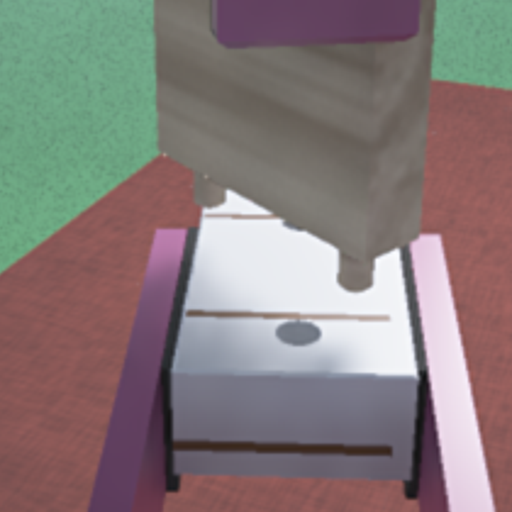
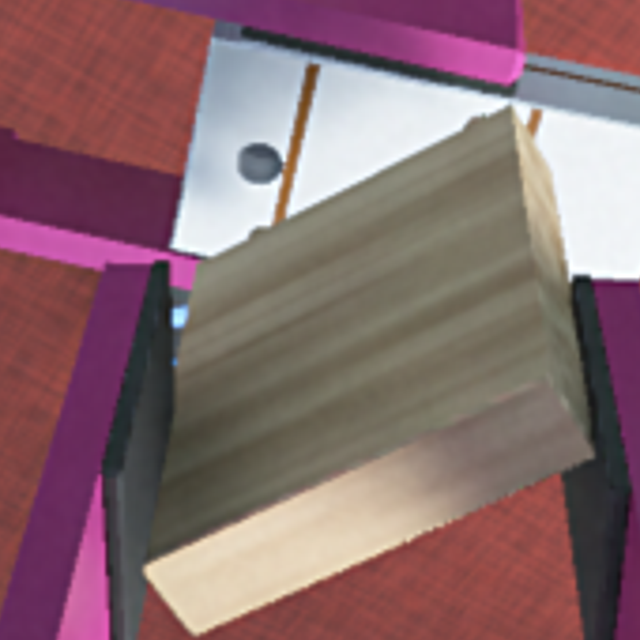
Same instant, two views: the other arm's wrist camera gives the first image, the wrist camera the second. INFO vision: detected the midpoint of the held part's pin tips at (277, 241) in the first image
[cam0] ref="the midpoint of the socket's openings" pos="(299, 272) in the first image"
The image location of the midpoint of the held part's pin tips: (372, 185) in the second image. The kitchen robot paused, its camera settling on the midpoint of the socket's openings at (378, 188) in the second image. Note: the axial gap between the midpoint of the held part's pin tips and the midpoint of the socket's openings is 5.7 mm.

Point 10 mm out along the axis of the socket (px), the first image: (301, 210)
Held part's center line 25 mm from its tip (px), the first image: (280, 74)
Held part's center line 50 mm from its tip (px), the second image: (364, 431)
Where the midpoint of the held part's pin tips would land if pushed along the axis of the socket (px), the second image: (372, 164)
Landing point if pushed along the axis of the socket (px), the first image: (277, 277)
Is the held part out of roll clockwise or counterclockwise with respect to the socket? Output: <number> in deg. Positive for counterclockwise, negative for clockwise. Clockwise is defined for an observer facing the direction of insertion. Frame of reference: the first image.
43
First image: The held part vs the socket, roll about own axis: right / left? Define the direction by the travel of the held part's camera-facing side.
Right
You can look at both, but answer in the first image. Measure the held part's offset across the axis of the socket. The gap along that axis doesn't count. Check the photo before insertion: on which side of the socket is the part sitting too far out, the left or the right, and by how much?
The left, 3.1 mm
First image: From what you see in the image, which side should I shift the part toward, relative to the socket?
The right
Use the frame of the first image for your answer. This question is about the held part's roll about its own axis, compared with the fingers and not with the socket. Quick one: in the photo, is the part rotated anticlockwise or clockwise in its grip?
It's rotated anticlockwise in its grip.
